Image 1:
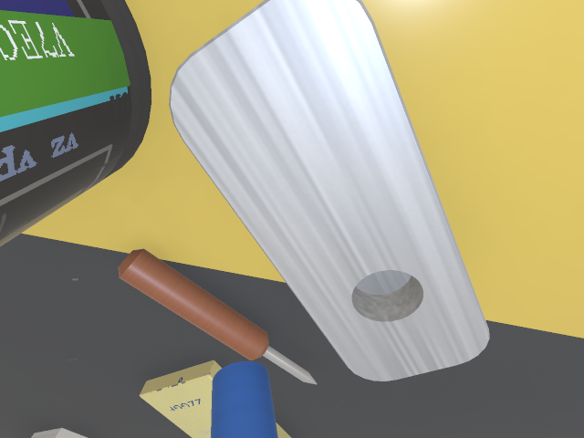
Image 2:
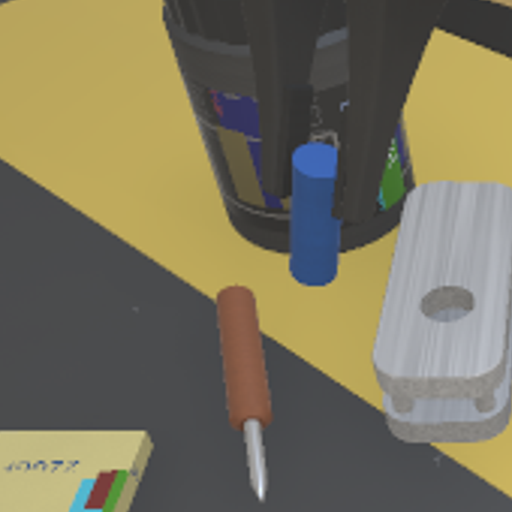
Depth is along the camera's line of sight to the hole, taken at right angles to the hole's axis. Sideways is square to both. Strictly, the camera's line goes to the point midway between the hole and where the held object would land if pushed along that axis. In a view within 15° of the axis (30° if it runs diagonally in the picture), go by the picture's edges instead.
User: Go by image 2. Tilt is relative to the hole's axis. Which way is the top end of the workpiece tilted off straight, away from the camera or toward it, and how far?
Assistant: Toward the camera, 11 degrees
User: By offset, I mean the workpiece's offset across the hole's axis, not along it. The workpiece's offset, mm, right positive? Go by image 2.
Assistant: -28.9 mm
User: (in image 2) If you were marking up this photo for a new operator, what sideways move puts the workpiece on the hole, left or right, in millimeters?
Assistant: Right, 28.9 mm
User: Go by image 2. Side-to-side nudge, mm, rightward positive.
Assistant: 28.9 mm
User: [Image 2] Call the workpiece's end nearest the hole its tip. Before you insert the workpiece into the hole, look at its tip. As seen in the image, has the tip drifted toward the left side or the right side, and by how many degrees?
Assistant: The left side, 12 degrees
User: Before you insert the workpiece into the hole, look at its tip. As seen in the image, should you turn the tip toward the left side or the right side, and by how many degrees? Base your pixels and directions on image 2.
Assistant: The right side, 12 degrees
